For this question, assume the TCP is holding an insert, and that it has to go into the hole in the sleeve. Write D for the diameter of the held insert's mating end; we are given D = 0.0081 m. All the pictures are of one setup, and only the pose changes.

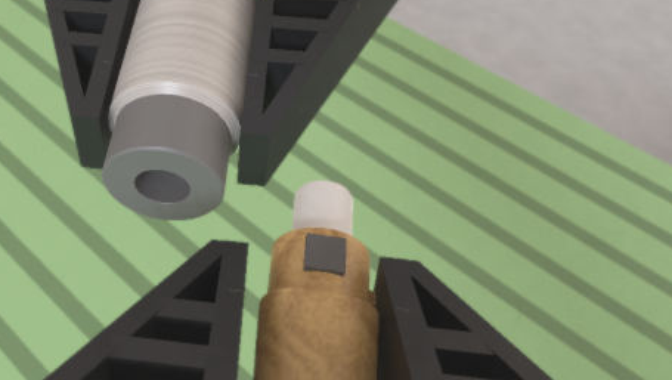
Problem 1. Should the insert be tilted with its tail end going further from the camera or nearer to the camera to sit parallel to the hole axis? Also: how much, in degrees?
Further, 2°
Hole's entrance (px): (162, 187)
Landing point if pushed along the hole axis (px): (324, 179)

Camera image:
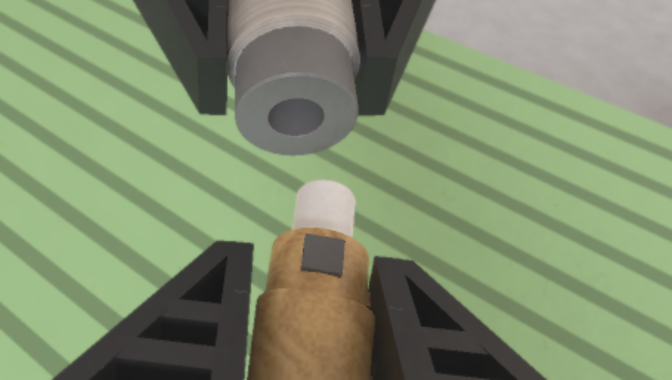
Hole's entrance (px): (296, 118)
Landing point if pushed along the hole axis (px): (318, 112)

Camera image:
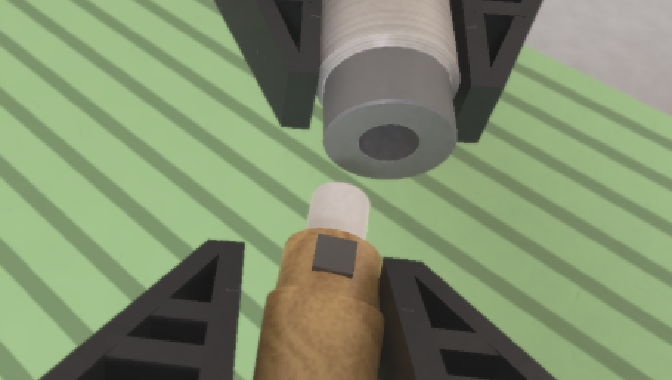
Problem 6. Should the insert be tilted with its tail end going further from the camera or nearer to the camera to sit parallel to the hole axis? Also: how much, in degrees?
Further, 4°
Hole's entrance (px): (388, 143)
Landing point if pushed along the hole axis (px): (340, 139)

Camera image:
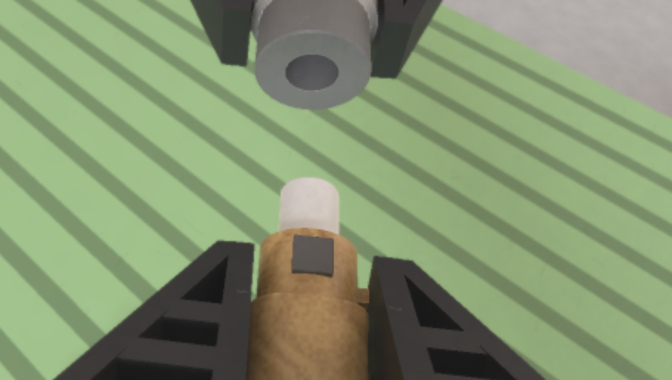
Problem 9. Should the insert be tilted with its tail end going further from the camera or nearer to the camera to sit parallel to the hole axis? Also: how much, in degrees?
0°
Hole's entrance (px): (311, 73)
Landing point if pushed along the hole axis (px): (313, 58)

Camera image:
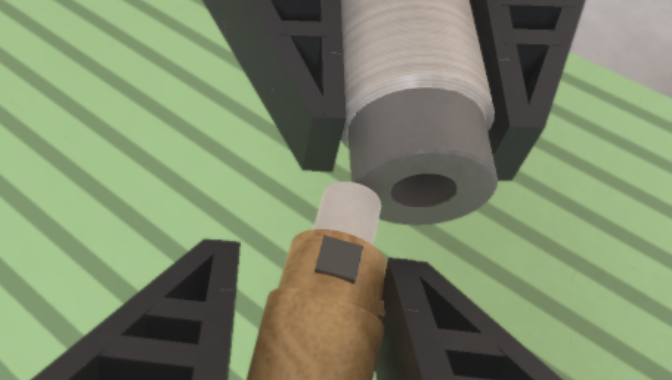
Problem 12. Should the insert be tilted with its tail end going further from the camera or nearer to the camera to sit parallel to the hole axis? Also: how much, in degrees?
Further, 5°
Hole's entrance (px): (423, 191)
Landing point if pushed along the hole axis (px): (351, 190)

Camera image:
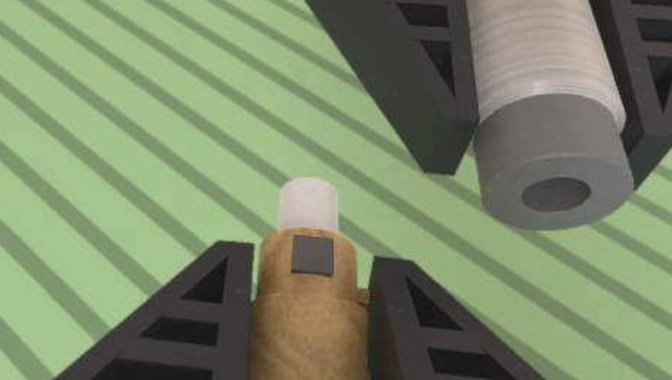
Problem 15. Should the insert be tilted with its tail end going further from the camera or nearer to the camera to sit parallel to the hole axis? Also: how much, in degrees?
0°
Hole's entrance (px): (555, 196)
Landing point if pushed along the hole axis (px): (309, 169)

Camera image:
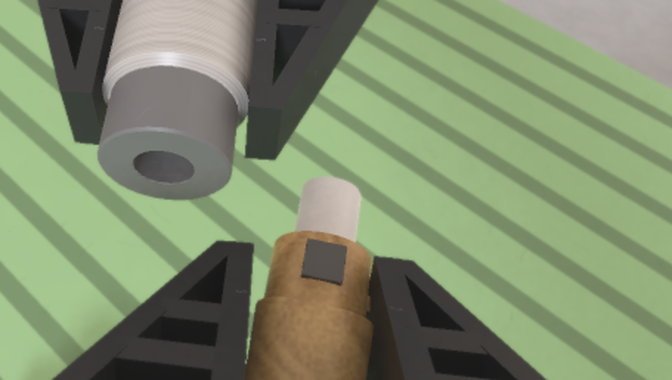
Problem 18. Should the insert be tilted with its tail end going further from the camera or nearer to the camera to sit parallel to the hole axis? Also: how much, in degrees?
Nearer, 1°
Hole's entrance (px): (163, 168)
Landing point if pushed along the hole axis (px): (331, 187)

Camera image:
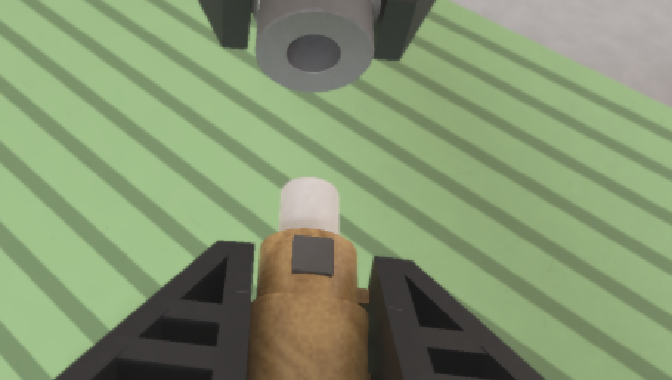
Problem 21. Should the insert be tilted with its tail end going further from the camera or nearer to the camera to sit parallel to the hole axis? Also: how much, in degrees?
0°
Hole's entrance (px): (313, 54)
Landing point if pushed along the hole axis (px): (313, 54)
